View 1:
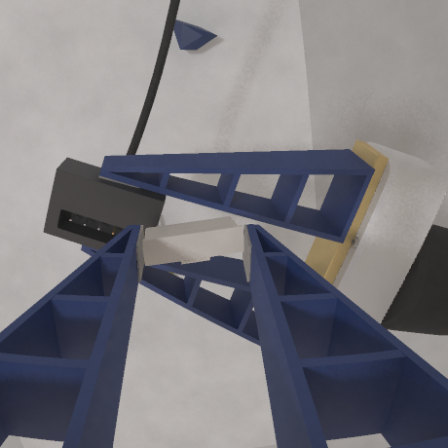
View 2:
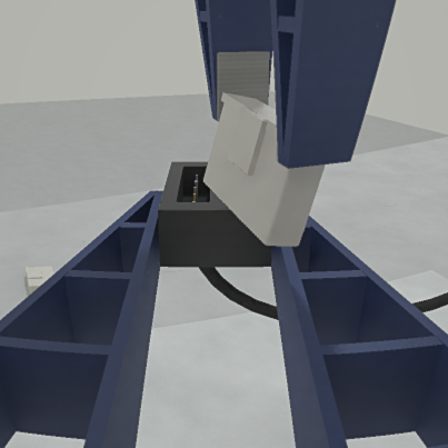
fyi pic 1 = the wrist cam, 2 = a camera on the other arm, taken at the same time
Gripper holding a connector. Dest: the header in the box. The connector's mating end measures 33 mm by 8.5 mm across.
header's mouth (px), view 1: [97, 230]
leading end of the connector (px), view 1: [189, 232]
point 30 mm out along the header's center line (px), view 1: [80, 267]
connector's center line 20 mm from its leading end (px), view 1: [193, 244]
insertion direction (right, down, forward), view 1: [0.01, -0.28, 0.96]
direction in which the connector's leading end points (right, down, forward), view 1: [-0.08, -0.05, 1.00]
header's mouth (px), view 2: [195, 182]
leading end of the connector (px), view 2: [246, 211]
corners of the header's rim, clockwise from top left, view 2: [183, 166], [211, 166], [209, 202], [175, 202]
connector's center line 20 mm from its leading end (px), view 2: [271, 127]
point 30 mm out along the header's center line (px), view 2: [194, 78]
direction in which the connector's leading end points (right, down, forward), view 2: [-0.25, 0.95, 0.20]
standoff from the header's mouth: 4.4 mm
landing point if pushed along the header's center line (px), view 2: [246, 229]
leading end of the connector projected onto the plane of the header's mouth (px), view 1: [189, 228]
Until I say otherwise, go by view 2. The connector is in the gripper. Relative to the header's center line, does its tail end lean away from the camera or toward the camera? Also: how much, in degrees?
toward, 1 degree
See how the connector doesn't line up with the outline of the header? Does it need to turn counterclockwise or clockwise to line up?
clockwise
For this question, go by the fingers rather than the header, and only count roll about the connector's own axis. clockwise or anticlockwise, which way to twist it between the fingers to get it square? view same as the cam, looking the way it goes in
clockwise
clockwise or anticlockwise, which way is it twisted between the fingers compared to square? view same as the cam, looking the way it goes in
anticlockwise
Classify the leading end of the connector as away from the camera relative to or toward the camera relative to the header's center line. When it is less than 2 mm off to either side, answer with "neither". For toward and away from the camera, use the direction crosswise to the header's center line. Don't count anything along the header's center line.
toward
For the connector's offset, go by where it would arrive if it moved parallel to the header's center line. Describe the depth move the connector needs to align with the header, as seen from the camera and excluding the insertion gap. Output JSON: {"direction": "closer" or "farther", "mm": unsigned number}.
{"direction": "farther", "mm": 34.4}
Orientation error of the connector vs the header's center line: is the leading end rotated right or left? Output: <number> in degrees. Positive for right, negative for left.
-15
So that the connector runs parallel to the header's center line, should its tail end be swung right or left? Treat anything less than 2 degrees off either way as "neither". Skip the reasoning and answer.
left
